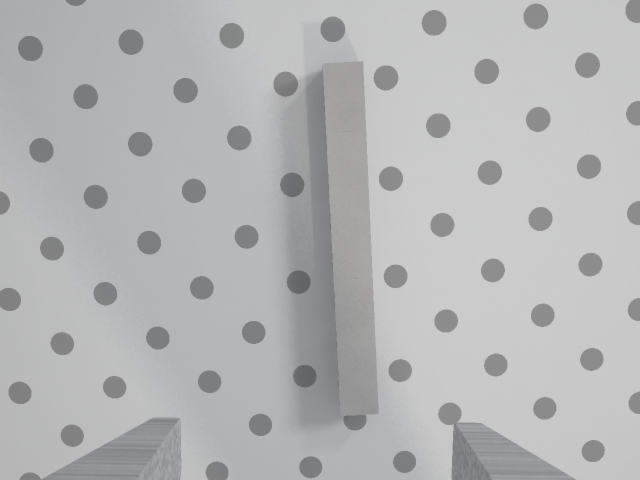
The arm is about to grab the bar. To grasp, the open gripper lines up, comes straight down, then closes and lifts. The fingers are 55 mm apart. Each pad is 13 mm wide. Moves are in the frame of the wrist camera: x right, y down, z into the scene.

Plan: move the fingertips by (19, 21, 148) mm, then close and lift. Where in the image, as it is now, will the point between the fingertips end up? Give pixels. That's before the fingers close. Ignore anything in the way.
(361, 383)

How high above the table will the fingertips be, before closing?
19 mm

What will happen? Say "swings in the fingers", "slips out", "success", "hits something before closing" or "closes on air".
closes on air

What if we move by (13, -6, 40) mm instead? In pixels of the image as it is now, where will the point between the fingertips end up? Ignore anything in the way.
(364, 374)

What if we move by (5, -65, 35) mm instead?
(335, 154)

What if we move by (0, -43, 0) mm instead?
(316, 238)

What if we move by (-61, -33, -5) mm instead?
(3, 288)

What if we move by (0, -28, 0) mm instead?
(316, 310)

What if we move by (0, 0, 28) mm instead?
(317, 410)
